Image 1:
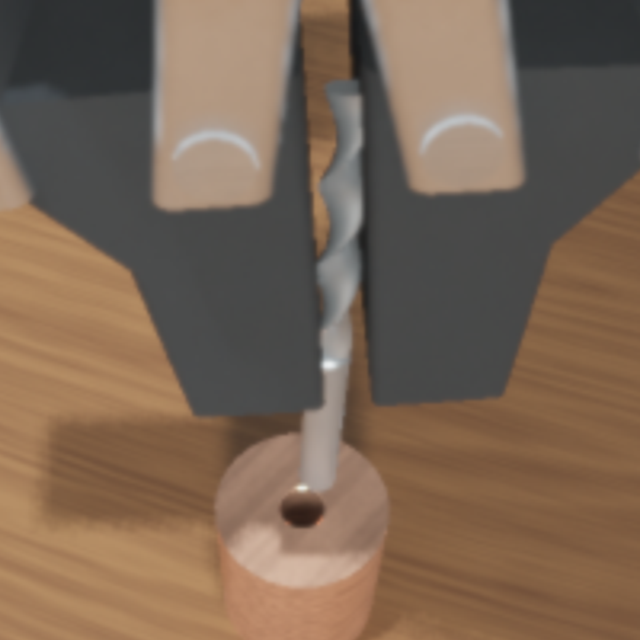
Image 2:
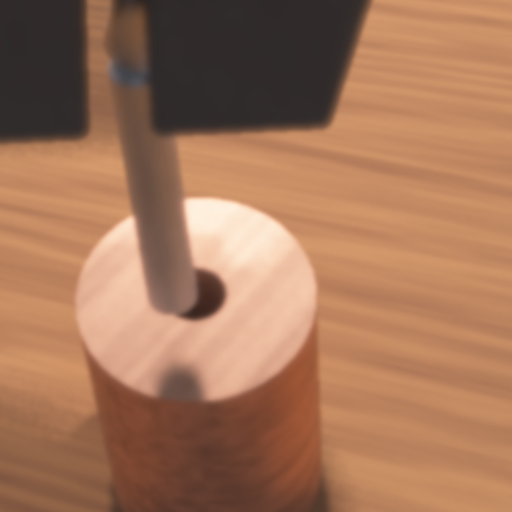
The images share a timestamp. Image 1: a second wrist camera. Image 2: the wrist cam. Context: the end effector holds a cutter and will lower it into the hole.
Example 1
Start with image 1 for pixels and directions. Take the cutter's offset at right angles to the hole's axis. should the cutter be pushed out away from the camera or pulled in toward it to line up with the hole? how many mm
pulled in toward the camera, 2.2 mm

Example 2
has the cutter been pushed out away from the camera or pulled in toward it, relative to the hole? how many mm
pushed out away from the camera, 2.2 mm

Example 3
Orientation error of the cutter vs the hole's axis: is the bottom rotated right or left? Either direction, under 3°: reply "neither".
neither

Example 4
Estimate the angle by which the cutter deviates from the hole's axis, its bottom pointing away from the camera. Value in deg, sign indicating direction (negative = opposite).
1

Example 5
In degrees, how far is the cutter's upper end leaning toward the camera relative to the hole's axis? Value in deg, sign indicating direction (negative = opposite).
1

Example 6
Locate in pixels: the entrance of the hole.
(302, 507)

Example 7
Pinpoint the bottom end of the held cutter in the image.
(317, 477)

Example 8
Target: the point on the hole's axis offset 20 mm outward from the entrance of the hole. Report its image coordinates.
(307, 400)

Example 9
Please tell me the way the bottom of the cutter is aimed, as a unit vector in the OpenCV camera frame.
[-0.05, 0.62, 0.78]

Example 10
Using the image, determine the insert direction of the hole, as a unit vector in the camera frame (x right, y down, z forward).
[-0.04, 0.64, 0.76]

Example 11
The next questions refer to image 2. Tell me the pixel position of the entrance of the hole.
(195, 293)

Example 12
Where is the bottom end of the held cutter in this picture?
(172, 297)

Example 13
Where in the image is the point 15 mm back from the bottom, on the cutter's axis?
(150, 153)

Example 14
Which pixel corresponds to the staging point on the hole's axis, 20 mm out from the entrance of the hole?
(171, 107)

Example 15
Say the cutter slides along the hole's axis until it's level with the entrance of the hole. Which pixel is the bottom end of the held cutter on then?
(175, 319)

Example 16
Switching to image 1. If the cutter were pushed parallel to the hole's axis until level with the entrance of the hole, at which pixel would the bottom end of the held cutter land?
(316, 489)

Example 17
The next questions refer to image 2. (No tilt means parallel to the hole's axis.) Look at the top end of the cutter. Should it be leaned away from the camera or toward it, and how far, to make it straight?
Toward the camera, 2 degrees

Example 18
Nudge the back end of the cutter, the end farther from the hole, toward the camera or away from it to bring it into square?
Toward the camera

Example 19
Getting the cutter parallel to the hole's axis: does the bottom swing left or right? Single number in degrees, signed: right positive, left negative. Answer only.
0
